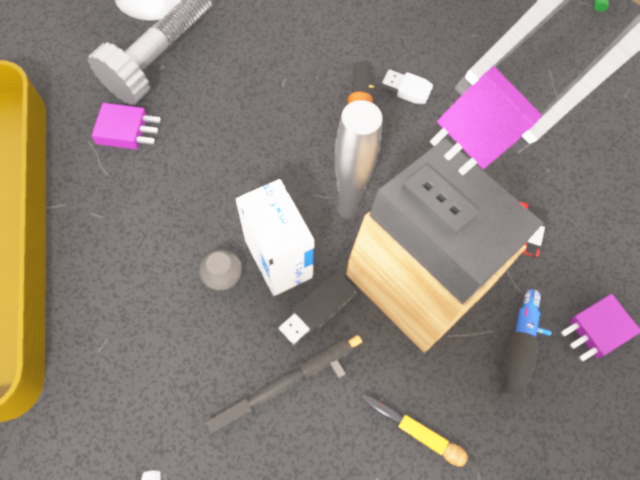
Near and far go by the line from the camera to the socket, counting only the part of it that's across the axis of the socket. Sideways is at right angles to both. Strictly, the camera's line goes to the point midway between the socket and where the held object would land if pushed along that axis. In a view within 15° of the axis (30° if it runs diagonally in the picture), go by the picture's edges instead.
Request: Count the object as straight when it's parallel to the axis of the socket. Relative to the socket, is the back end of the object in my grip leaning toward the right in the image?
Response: Yes

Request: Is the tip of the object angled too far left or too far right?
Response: Too far left

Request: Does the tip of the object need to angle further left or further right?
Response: Further right

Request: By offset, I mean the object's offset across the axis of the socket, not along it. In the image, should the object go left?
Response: No

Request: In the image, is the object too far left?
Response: Yes

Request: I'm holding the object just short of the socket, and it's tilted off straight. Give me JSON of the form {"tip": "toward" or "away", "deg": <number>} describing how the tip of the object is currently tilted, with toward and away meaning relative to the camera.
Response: {"tip": "toward", "deg": 13}

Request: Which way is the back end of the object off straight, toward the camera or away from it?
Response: Away from the camera, by 13°.

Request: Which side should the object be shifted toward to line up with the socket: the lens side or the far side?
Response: the far side

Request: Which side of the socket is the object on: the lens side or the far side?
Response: the lens side

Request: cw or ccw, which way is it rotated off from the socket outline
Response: ccw

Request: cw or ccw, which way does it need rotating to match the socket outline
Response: cw

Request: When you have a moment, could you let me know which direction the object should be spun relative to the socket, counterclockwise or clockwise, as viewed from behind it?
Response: Clockwise
